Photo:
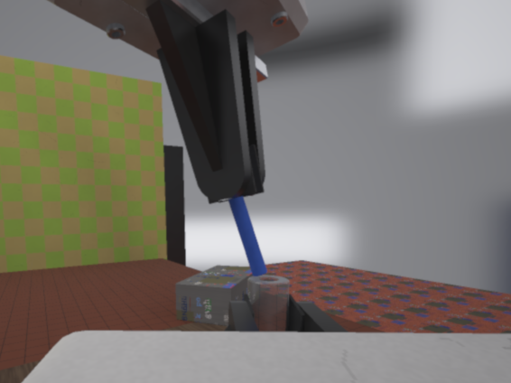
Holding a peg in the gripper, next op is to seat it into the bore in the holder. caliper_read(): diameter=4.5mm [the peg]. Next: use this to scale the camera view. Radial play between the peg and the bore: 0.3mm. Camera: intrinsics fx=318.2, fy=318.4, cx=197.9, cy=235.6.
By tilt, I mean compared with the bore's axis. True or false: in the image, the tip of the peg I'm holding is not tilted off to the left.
True

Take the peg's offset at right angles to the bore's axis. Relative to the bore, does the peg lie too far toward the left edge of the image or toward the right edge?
It lies too far toward the left edge.

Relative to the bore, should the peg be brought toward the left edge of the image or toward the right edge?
It should be brought toward the right edge.
